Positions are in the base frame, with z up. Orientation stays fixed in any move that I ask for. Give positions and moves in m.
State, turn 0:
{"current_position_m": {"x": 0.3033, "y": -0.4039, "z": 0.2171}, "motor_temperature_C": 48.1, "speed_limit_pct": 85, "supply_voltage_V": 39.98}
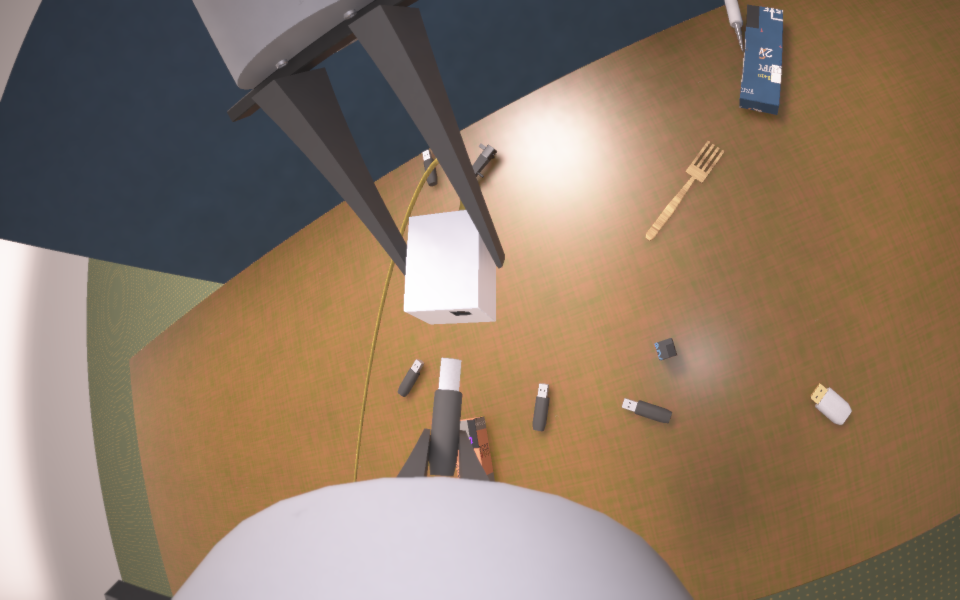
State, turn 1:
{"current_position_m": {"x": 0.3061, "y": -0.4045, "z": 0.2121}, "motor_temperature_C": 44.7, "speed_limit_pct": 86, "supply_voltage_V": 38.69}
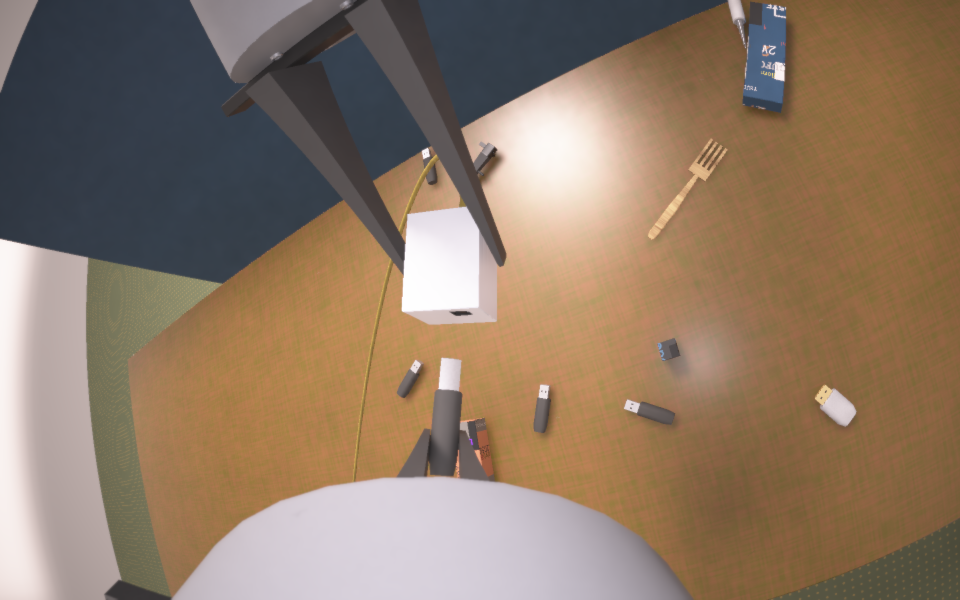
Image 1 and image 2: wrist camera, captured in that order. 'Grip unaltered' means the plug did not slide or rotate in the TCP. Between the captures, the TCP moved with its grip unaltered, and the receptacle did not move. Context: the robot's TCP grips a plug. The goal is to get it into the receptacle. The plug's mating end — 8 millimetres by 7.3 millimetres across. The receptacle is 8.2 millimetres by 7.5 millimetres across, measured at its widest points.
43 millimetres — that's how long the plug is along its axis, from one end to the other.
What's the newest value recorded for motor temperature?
44.7 C

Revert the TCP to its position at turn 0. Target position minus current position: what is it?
{"x": -0.0028, "y": 0.0006, "z": 0.0050}
